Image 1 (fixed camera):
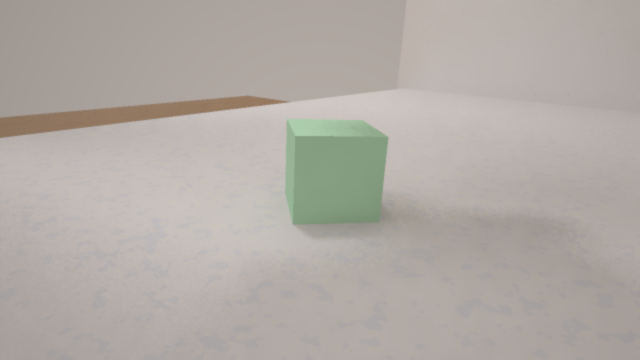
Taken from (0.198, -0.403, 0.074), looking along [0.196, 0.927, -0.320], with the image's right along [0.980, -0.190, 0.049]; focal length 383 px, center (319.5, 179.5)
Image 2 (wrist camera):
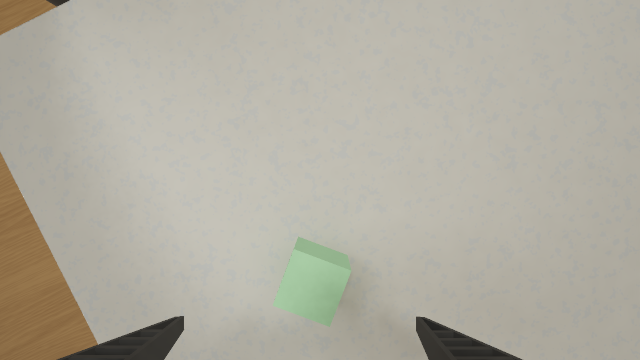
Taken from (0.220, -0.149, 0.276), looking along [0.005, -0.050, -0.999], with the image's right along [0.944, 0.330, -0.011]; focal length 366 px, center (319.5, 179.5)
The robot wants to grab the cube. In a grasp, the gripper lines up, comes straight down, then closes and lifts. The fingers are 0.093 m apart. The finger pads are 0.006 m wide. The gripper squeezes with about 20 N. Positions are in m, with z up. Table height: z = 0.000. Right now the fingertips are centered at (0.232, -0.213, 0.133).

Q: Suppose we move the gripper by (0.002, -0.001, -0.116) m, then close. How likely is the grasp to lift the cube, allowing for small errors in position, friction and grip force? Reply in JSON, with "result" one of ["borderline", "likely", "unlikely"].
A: {"result": "borderline"}

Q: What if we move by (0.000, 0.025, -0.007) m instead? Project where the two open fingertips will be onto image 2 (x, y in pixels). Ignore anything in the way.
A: (209, 260) and (432, 260)

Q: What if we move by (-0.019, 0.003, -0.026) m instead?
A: (169, 280) and (367, 280)
